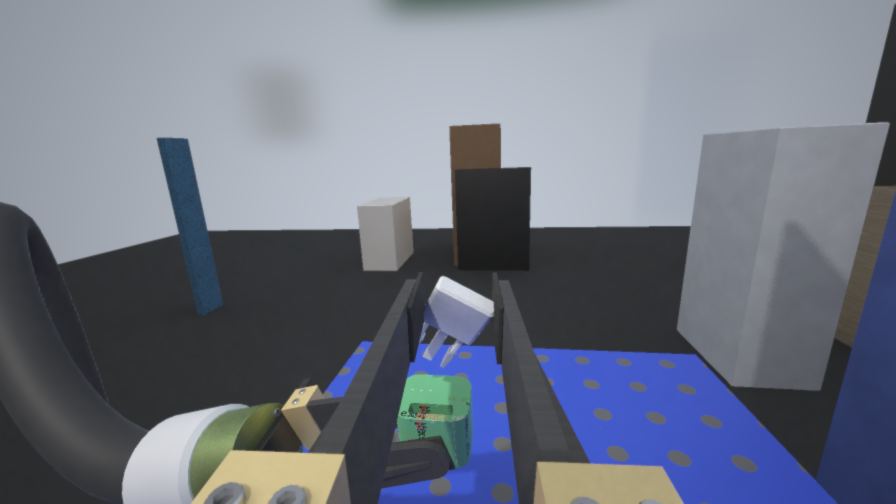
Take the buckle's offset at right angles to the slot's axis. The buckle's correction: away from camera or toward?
Toward the camera.
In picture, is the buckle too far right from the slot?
Yes
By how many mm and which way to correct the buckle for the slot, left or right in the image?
1.1 mm left
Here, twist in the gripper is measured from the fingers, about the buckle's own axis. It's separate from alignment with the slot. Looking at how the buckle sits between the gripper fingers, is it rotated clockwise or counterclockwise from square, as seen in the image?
Clockwise
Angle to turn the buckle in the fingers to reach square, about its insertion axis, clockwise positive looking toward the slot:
-17.0°
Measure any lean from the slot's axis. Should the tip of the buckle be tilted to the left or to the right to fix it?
The tip should be tilted to the right.
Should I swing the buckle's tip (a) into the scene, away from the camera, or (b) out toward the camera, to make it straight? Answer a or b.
b
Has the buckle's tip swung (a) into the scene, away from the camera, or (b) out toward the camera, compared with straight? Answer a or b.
a
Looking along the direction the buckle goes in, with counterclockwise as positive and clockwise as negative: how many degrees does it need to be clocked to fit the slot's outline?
8.2°
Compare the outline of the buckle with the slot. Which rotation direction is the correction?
Counterclockwise
